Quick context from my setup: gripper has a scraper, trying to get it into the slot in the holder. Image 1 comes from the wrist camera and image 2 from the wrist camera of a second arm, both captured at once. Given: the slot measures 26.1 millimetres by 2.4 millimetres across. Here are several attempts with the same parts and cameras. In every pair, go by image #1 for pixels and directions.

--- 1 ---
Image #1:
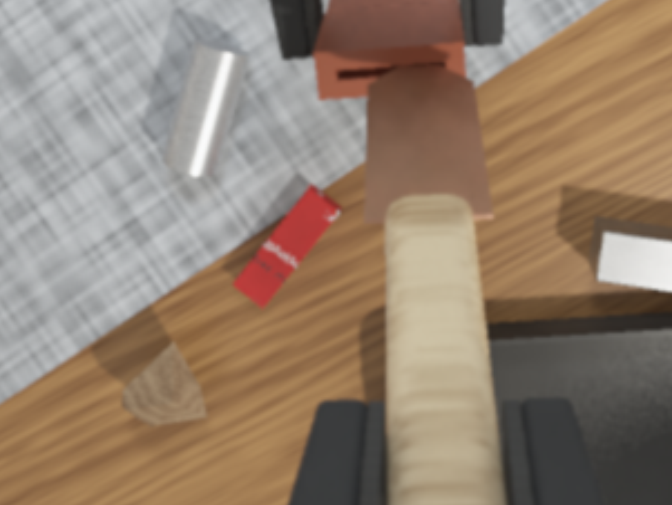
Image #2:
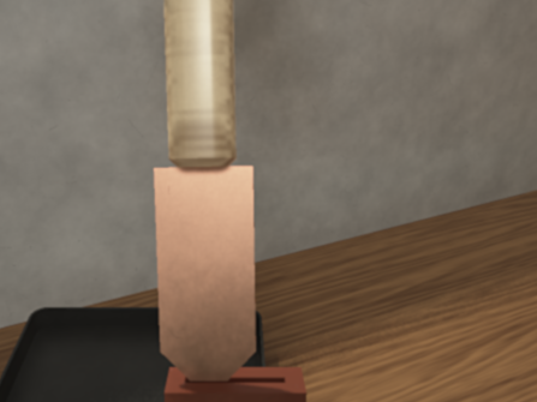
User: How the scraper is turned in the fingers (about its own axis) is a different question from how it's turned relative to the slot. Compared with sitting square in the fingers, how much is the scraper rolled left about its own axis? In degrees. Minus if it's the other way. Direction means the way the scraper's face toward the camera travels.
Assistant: 0
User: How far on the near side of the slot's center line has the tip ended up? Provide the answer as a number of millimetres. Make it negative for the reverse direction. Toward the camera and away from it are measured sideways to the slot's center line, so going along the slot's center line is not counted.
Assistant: 1.8
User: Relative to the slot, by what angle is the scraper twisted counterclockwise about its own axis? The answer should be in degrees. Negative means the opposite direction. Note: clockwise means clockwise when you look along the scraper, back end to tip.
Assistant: -3
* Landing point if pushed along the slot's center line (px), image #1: [419, 66]

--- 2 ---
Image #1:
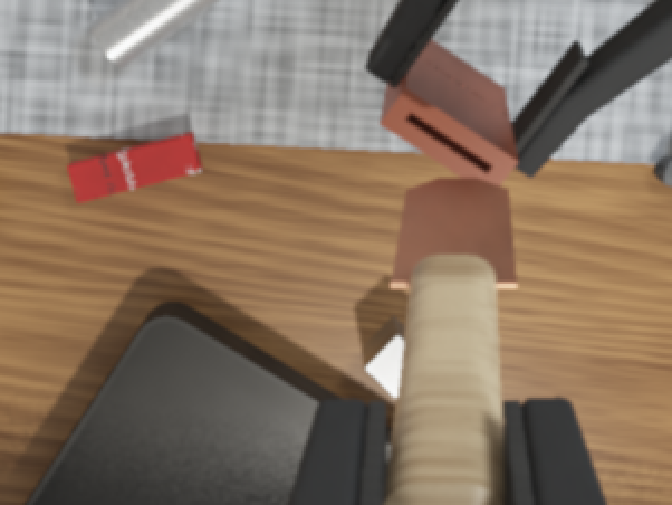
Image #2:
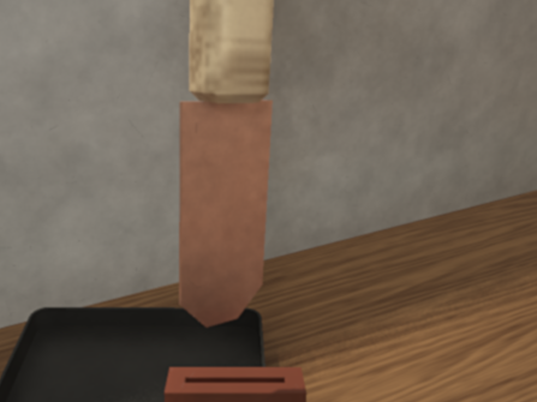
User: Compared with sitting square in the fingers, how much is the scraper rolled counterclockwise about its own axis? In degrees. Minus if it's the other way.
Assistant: 0
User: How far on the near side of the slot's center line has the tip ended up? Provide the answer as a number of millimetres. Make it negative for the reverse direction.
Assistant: -3.2
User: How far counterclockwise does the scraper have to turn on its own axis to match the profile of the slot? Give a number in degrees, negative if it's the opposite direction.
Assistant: -36
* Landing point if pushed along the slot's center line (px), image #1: [457, 154]

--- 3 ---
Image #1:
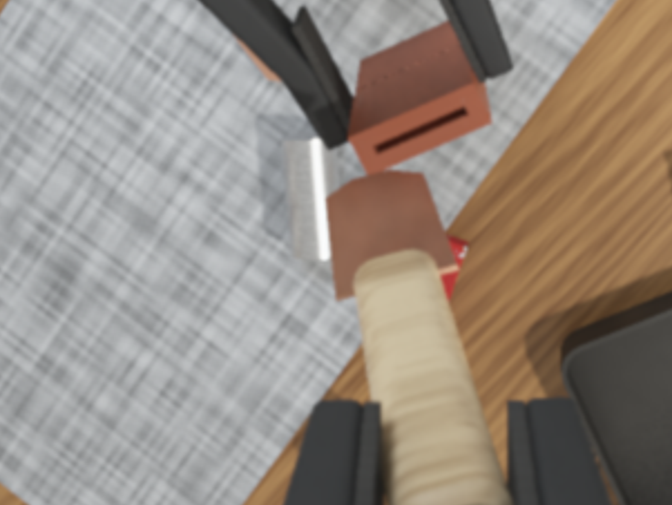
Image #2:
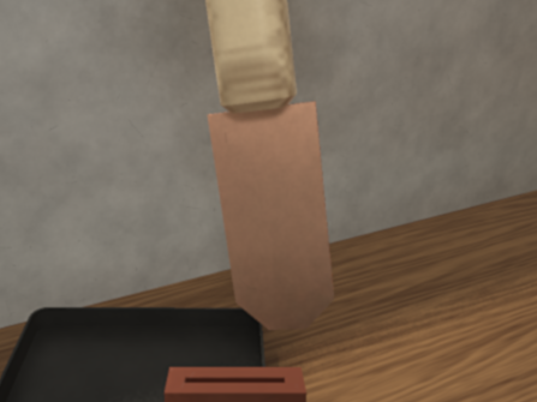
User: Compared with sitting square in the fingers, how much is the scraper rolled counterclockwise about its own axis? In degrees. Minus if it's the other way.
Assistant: 11
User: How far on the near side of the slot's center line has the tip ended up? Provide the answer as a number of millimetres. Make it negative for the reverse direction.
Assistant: -5.9
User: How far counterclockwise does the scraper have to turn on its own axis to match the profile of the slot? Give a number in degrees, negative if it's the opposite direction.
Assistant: 13
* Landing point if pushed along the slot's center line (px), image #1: [373, 150]
